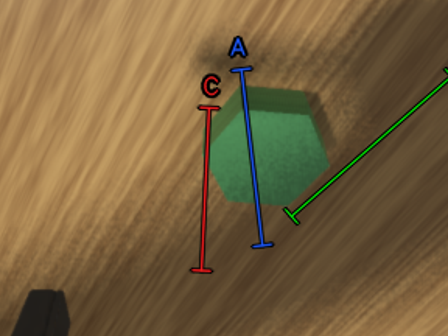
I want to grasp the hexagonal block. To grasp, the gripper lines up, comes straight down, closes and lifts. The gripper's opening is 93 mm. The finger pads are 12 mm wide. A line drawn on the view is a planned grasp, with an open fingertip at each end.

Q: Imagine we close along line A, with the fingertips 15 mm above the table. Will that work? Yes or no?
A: Yes
